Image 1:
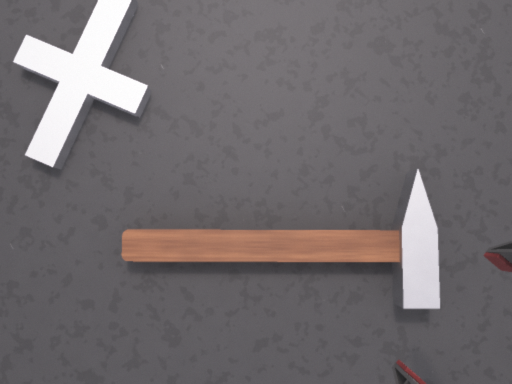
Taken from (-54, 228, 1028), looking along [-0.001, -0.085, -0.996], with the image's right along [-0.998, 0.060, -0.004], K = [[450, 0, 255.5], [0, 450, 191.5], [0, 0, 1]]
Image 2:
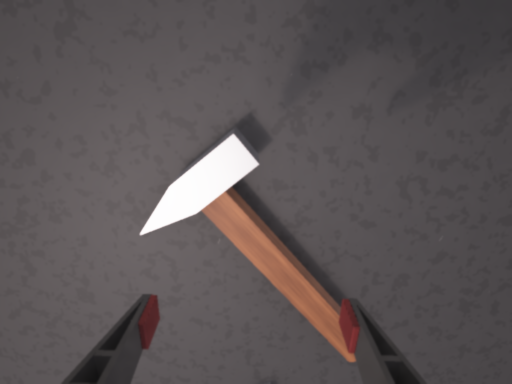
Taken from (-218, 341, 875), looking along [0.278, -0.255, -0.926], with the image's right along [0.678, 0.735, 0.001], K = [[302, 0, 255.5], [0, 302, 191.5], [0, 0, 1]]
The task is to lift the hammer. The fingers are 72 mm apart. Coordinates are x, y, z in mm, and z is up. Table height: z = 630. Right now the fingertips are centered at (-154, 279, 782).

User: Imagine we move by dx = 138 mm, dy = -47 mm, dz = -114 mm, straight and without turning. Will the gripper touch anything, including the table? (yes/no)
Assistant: no

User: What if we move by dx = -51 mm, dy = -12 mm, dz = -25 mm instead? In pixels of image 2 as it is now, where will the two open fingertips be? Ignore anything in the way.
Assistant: (67, 211) and (233, 215)

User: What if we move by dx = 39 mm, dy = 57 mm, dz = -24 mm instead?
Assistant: (322, 251) and (478, 254)

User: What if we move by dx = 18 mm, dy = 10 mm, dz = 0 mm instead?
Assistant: (209, 318) and (386, 322)

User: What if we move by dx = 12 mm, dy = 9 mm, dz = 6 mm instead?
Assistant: (192, 324) and (381, 328)

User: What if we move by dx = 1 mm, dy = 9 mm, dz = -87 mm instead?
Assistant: (208, 204) and (317, 206)
